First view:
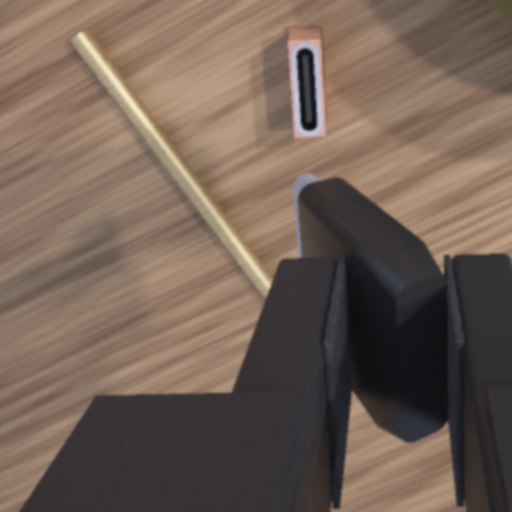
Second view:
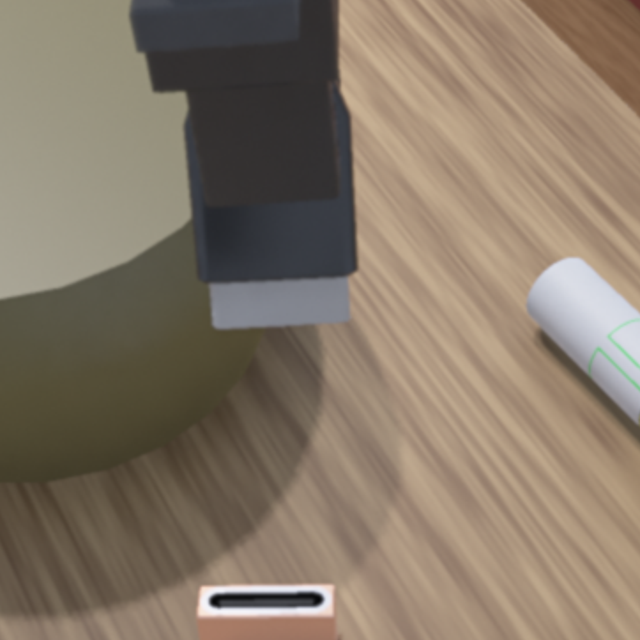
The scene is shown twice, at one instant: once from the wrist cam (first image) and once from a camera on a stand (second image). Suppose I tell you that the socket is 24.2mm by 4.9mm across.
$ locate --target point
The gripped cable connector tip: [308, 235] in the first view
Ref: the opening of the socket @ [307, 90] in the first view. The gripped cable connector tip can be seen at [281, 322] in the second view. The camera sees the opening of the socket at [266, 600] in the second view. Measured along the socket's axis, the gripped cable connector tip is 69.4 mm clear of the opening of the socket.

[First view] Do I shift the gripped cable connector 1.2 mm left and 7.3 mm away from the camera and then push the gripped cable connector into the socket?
No. That move goes the wrong way. Tilt the gripped cable connector's tail end 22° left and 4° away from the camera, pivoting on its tip. Move the gripped cable connector 1.2 mm left and 7.3 mm towards the camera. Then push it straight in.

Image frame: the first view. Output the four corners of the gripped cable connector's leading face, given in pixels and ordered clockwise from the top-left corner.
[291, 177], [316, 171], [323, 290], [300, 297]

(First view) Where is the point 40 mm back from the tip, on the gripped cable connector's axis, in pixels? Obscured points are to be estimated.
[423, 360]

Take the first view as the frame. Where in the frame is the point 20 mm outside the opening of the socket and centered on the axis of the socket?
[306, 112]

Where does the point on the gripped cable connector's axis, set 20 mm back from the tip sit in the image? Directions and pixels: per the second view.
[273, 206]

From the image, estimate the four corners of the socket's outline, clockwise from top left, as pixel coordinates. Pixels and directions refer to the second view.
[209, 592], [324, 590], [323, 608], [207, 609]

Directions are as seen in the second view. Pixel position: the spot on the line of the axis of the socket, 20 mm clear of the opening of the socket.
[259, 530]

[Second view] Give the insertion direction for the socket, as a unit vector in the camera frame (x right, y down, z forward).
[0.05, 0.71, 0.70]

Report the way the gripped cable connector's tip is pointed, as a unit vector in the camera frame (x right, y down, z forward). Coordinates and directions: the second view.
[0.06, 0.92, 0.39]

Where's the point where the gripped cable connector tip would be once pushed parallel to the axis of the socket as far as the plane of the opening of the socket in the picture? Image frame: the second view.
[302, 597]

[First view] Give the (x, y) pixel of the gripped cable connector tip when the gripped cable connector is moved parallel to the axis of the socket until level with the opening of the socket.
[310, 115]
